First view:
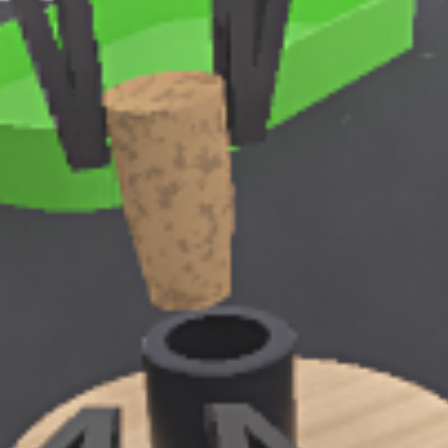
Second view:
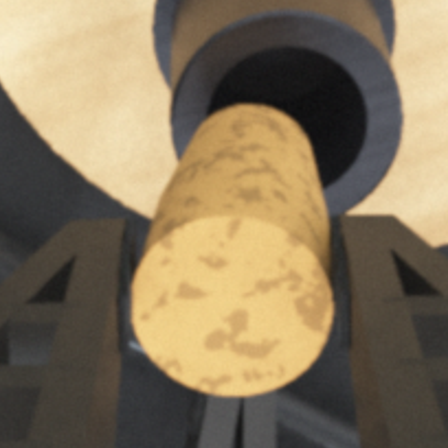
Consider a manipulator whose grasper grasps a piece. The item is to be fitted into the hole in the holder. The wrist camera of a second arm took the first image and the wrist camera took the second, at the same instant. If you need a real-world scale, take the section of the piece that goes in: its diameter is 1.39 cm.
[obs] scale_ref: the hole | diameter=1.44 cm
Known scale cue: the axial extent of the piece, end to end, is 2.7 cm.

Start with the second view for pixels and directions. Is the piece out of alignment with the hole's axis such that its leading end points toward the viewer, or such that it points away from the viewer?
toward

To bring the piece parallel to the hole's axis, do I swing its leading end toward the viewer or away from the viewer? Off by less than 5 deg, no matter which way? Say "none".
none

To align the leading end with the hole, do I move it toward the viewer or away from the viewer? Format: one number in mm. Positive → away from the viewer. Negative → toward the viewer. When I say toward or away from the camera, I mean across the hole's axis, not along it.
-0.5
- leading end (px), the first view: (190, 291)
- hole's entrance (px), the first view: (217, 337)
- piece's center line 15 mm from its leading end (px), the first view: (176, 186)
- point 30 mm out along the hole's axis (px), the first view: (205, 120)
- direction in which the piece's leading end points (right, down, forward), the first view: [0.14, 0.85, 0.51]
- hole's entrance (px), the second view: (286, 123)
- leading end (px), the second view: (249, 163)
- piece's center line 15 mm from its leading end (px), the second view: (240, 236)
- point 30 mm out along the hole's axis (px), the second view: (305, 255)
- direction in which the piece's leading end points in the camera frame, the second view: [0.07, -0.39, 0.92]
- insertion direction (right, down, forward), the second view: [0.00, -0.36, 0.93]
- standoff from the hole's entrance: 7.7 mm
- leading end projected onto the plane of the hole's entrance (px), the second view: (247, 132)
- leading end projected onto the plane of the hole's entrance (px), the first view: (194, 343)
